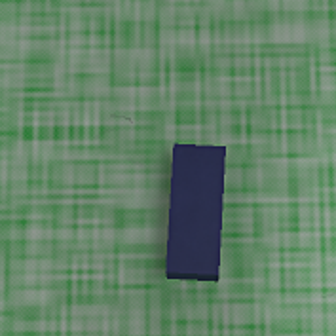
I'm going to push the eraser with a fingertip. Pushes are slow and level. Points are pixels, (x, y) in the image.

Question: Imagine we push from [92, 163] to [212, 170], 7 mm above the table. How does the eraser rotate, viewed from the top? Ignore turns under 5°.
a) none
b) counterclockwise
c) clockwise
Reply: c
